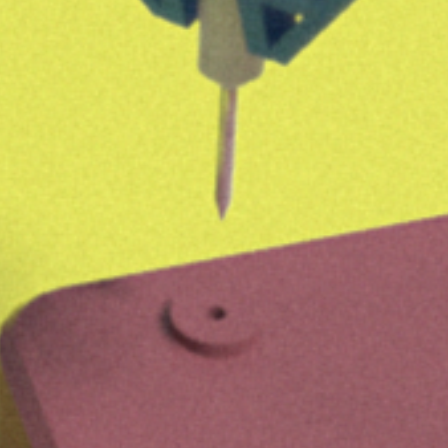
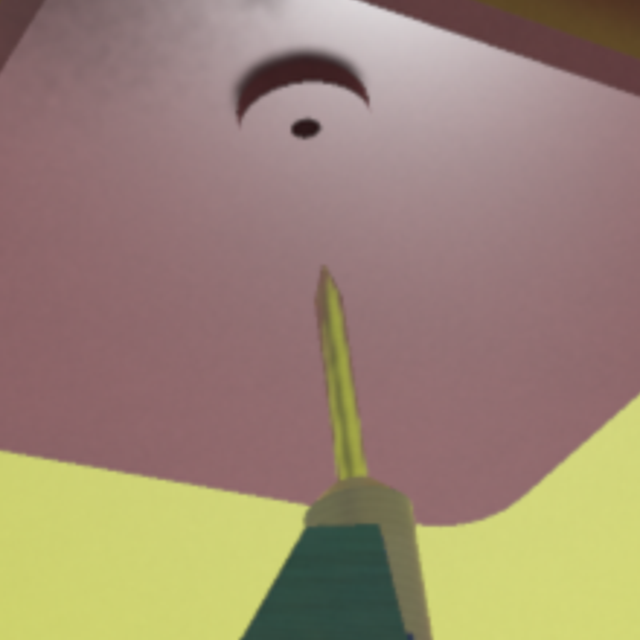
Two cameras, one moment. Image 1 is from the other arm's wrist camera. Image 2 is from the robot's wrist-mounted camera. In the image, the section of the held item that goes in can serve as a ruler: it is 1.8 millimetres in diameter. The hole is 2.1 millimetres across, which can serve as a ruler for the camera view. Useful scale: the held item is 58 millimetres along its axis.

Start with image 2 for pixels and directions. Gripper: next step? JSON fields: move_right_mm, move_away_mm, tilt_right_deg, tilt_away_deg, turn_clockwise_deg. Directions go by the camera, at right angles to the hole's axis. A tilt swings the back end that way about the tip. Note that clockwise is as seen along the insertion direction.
{"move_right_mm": 0.0, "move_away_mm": 0.0, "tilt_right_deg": 0, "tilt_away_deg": 0, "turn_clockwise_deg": 0}
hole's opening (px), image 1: (216, 313)
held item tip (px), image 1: (221, 220)
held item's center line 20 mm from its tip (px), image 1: (231, 47)
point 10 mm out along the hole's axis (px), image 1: (220, 234)
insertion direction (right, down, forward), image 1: [0.00, 0.86, 0.51]
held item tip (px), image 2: (323, 265)
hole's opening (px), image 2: (305, 128)
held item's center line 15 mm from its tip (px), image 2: (351, 469)
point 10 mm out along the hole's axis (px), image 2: (321, 244)
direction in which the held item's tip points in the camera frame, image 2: [-0.15, -0.74, 0.65]
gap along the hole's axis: 11.7 mm
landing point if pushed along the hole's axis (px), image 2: (305, 128)
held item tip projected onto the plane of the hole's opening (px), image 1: (215, 313)
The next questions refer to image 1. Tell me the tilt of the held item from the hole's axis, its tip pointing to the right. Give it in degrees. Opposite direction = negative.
0
